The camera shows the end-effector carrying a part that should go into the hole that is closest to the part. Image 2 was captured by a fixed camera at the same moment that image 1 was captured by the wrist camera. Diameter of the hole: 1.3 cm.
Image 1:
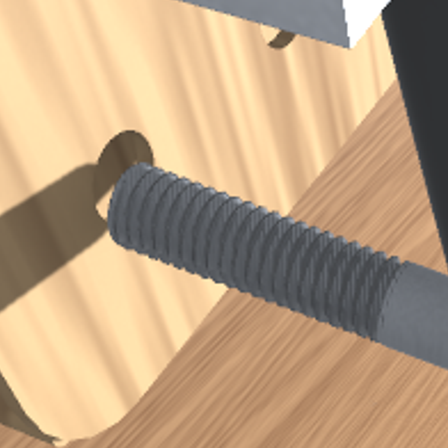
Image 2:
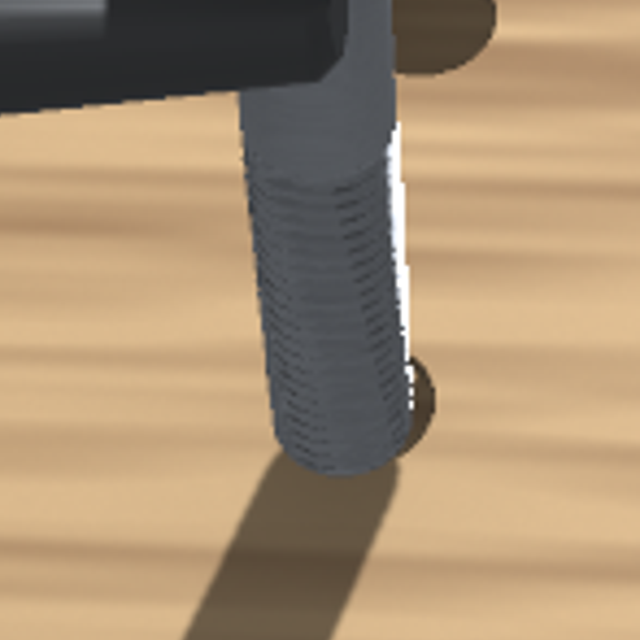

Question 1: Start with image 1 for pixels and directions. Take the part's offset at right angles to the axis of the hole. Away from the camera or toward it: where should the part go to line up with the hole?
Away from it

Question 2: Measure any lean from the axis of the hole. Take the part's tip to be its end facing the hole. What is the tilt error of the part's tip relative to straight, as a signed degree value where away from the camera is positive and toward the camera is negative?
-7°

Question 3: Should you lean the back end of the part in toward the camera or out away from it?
toward

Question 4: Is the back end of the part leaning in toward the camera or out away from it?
away

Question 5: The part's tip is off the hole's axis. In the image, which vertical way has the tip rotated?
Up

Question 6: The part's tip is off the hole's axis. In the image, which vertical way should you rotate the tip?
Down

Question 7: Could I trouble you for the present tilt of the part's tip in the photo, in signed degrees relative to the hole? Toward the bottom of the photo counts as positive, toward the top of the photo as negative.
-2°

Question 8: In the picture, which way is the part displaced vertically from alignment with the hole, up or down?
Down

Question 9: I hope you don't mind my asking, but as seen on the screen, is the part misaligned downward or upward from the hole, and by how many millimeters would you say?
Downward, 3 mm
